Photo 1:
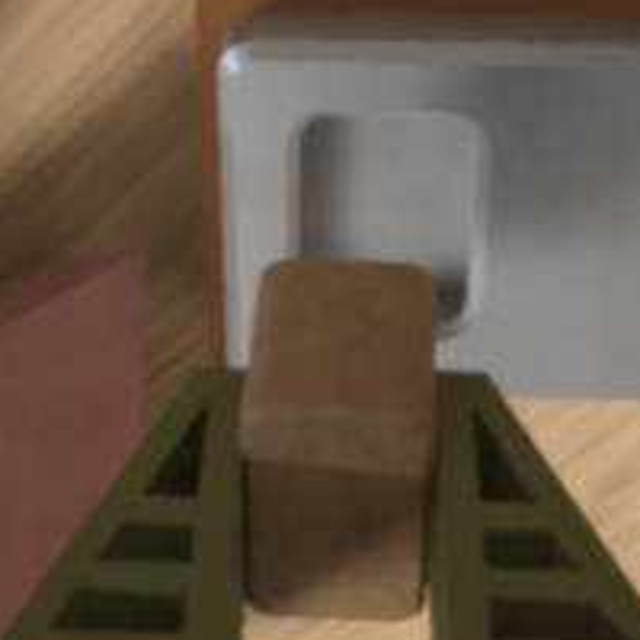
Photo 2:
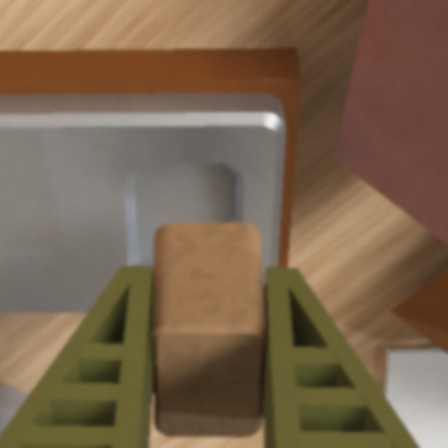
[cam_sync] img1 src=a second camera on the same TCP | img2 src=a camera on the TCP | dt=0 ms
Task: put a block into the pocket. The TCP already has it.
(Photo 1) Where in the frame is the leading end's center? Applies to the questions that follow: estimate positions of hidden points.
(344, 362)
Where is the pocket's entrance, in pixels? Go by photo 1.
(385, 231)
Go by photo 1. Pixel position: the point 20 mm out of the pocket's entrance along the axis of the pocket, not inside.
(382, 363)
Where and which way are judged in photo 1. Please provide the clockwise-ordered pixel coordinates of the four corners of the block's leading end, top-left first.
(267, 261), (426, 265), (417, 456), (269, 451)
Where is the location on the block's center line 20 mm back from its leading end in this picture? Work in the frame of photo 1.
(336, 507)
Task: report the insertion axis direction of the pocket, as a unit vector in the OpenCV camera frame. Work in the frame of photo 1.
[0.08, -0.63, 0.77]
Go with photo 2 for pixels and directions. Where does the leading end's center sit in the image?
(206, 277)
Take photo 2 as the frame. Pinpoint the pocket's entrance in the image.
(184, 229)
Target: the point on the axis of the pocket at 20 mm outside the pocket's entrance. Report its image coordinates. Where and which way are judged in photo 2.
(184, 312)
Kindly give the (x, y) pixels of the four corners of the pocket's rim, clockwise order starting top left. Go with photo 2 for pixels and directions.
(131, 169), (236, 168), (233, 285), (135, 285)
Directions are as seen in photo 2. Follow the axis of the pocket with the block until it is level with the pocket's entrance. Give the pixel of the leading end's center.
(204, 213)
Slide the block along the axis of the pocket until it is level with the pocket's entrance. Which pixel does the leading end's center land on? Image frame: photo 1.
(350, 259)
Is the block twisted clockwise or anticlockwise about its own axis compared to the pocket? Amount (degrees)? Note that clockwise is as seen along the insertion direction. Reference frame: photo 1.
0°
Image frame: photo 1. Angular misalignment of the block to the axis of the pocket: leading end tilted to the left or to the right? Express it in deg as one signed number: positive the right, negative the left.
0
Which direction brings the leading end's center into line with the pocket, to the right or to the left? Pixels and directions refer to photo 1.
right
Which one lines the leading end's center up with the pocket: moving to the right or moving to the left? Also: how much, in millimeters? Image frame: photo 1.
right, 3.3 mm
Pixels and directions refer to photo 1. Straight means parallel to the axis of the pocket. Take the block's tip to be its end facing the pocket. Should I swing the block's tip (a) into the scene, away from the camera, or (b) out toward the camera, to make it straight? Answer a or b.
b
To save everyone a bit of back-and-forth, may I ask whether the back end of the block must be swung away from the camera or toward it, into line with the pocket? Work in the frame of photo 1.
Away
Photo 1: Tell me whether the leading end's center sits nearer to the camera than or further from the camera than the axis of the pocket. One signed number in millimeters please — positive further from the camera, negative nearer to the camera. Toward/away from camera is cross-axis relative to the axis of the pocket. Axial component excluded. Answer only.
3.4
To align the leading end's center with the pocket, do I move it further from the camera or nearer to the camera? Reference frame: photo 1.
nearer
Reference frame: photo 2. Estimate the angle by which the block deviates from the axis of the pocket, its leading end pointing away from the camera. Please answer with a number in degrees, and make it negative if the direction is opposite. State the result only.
-3
